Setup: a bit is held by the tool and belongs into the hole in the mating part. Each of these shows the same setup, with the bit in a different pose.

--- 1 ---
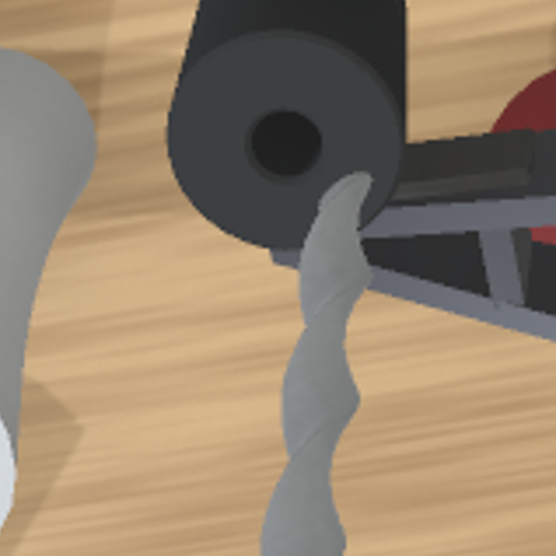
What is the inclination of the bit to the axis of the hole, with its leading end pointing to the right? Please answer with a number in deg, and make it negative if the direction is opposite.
+1
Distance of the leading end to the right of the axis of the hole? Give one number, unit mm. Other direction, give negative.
+4
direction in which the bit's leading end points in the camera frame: [0.00, -0.70, 0.71]
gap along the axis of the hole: 7 mm

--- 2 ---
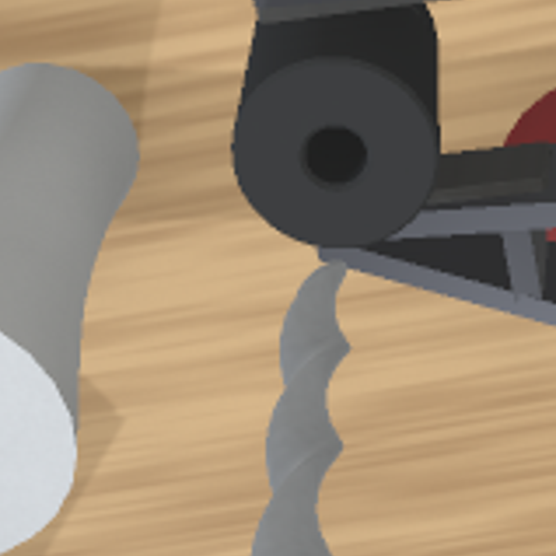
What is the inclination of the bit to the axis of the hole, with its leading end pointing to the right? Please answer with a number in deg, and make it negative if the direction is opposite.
0
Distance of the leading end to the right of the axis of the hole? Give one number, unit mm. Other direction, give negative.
0
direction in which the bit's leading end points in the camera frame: [-0.04, -0.57, 0.82]
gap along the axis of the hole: 24 mm

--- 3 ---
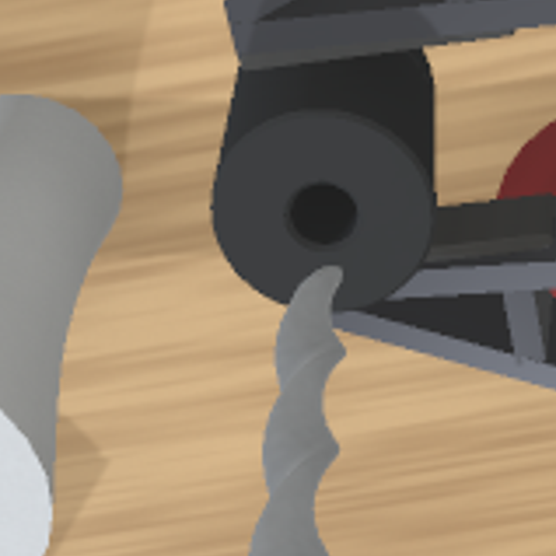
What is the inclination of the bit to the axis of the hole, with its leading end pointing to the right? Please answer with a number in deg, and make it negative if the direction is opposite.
0
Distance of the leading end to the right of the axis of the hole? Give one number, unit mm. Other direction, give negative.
0
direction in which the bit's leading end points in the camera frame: [-0.05, -0.56, 0.83]
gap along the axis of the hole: 11 mm

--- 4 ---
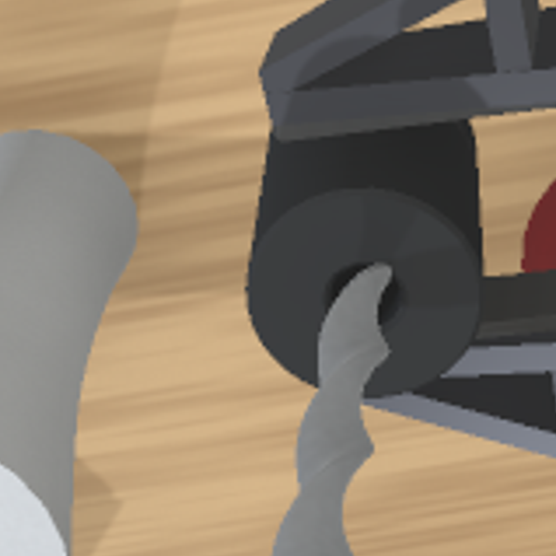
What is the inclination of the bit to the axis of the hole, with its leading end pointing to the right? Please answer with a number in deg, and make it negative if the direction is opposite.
+4
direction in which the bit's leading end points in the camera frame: [0.02, -0.56, 0.83]
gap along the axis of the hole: 0 mm

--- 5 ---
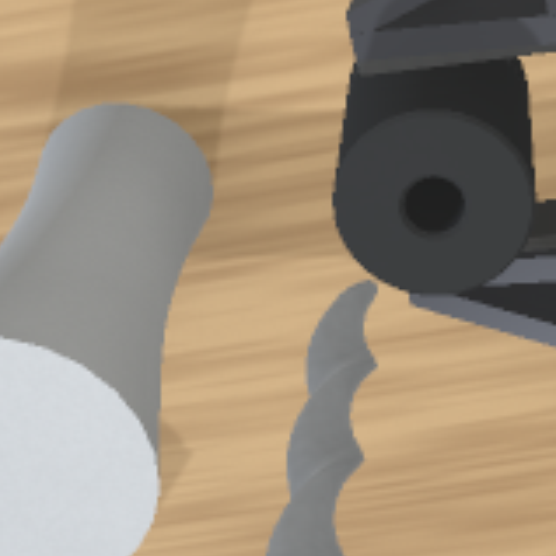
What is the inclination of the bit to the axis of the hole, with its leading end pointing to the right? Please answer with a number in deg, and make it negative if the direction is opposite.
+2
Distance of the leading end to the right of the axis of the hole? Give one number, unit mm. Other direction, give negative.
-5
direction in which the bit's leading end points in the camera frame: [0.00, -0.53, 0.85]
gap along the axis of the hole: 24 mm

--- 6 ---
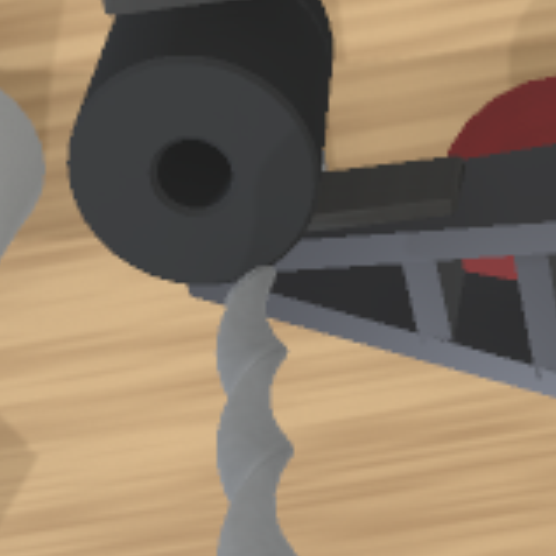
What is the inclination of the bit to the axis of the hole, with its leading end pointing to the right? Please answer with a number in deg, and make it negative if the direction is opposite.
-5
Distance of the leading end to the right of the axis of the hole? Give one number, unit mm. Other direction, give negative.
+5
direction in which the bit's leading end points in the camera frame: [-0.14, -0.56, 0.82]
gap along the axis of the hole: 0 mm

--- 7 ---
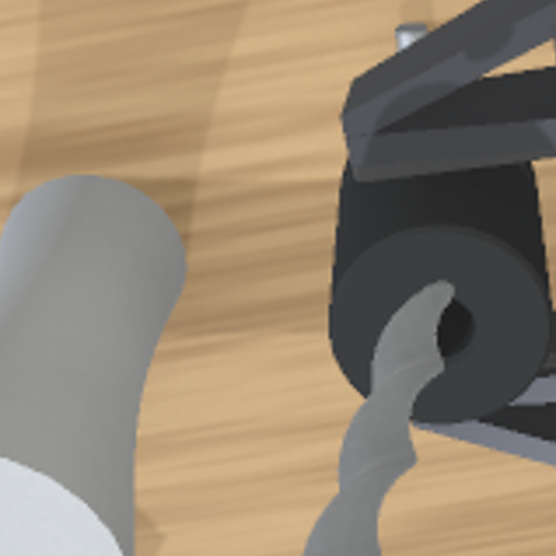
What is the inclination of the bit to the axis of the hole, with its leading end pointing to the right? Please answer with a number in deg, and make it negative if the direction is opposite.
+9
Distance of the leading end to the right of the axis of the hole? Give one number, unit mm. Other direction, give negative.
-1
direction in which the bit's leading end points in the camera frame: [0.10, -0.53, 0.84]
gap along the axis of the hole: 6 mm

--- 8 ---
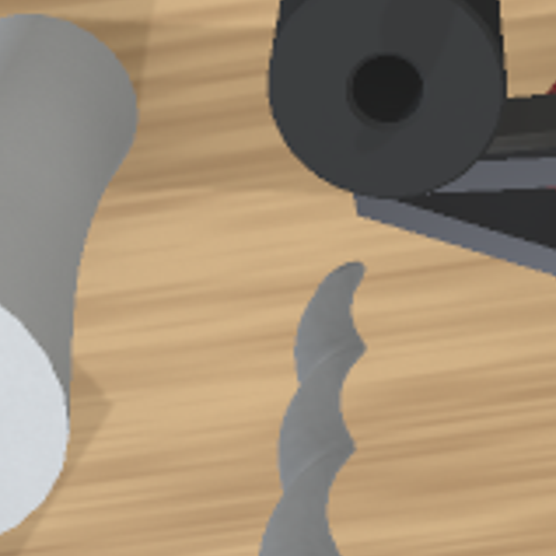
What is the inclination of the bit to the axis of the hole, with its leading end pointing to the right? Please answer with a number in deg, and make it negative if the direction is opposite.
+2
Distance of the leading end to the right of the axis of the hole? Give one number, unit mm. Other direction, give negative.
-2
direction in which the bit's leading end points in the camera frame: [-0.02, -0.56, 0.83]
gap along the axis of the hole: 8 mm
